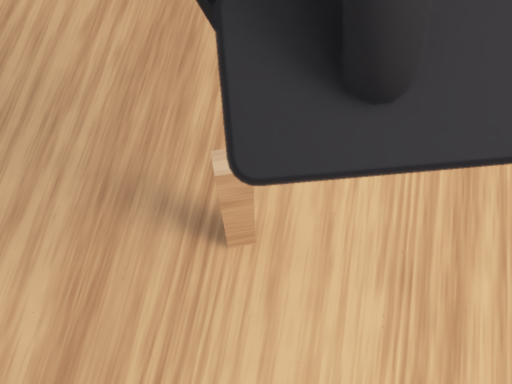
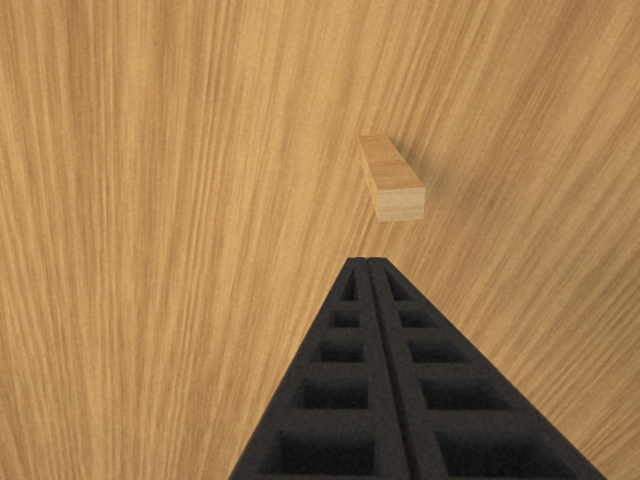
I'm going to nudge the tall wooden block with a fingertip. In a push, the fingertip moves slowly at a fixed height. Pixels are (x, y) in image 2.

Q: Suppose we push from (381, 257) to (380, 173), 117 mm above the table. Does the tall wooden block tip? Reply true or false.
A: true
